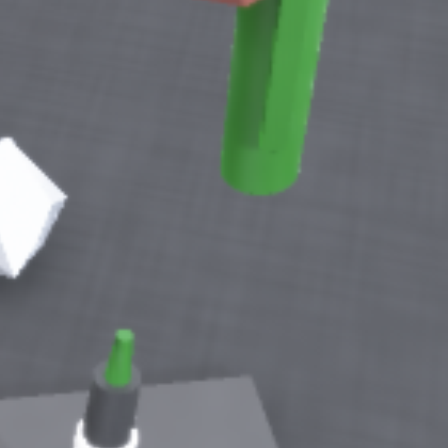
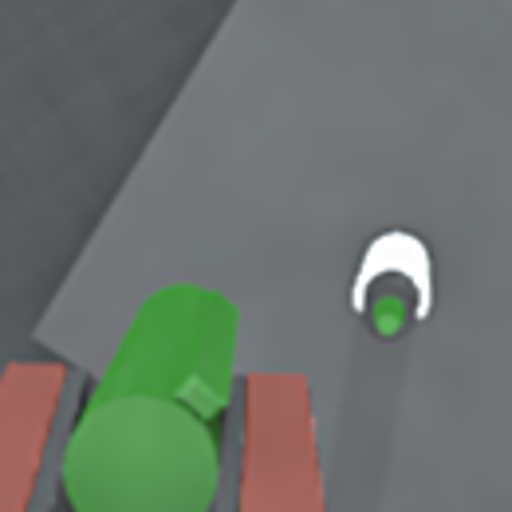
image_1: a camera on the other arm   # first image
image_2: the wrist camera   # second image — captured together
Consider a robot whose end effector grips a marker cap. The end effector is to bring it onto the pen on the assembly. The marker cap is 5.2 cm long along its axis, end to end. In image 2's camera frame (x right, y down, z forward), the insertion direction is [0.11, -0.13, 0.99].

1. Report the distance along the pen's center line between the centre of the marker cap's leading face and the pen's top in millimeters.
23.5 mm
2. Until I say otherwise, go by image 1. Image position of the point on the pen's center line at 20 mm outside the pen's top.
[141, 242]
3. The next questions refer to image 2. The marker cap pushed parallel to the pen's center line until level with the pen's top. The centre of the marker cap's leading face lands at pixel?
[215, 304]
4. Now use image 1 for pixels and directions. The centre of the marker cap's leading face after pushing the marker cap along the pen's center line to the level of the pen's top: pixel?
[230, 280]
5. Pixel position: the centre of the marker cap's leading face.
[258, 169]
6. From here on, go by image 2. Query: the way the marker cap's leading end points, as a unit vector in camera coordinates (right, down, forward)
[0.00, -0.17, 0.99]
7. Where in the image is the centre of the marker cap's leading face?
[184, 334]
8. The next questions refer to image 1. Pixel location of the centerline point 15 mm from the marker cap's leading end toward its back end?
[269, 90]
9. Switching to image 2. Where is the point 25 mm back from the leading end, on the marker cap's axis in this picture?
[167, 386]
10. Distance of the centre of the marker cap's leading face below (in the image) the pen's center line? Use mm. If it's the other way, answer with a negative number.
-2.3
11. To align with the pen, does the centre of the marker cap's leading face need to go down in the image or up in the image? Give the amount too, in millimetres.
Down, 2.3 mm
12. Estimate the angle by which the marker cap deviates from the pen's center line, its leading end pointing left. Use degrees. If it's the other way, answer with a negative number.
+7
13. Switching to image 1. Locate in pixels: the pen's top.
[124, 334]
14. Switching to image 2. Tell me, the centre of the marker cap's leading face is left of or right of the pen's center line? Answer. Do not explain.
Left
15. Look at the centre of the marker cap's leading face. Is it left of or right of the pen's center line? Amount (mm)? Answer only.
Left, 23.5 mm
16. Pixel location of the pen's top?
[387, 324]
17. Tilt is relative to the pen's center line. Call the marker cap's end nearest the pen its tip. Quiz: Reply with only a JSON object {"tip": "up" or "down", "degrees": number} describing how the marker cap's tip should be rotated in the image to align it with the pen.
{"tip": "down", "degrees": 2}
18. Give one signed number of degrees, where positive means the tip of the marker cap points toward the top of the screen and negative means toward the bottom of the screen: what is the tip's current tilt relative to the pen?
2
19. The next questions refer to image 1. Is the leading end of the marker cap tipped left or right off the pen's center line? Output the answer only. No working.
Right
